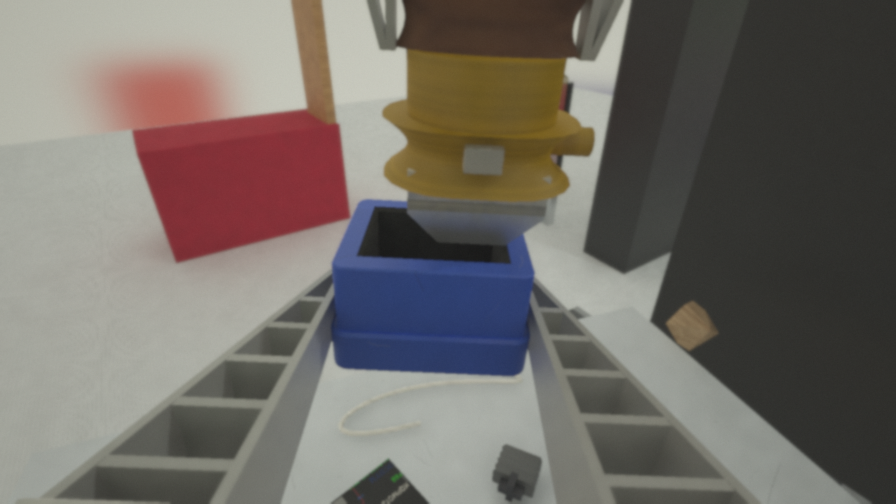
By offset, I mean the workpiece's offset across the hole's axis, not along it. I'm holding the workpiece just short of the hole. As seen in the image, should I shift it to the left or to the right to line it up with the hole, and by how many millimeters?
To the left, 8.4 mm
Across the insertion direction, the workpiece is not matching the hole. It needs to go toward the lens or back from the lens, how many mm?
Toward the lens, 0.9 mm.
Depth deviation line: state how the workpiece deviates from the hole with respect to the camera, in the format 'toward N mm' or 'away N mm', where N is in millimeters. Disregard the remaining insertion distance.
away 0.9 mm
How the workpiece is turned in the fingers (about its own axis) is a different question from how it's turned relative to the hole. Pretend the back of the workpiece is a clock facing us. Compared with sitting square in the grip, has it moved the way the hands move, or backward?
It has moved the way the hands move, 2°.
